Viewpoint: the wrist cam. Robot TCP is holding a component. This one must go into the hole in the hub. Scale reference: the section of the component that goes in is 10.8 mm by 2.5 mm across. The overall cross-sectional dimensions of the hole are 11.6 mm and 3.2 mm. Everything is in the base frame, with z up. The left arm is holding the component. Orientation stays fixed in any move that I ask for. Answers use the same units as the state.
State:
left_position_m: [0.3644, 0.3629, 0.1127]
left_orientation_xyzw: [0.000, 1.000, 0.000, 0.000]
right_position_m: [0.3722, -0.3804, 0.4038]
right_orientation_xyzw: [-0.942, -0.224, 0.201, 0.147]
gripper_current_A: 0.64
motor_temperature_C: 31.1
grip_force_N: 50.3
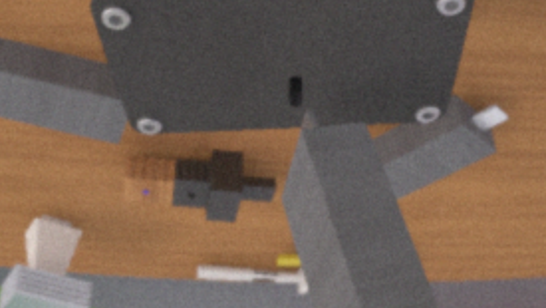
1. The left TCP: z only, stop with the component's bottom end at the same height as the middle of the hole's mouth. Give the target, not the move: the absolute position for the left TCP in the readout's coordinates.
[0.3644, 0.3629, 0.1050]
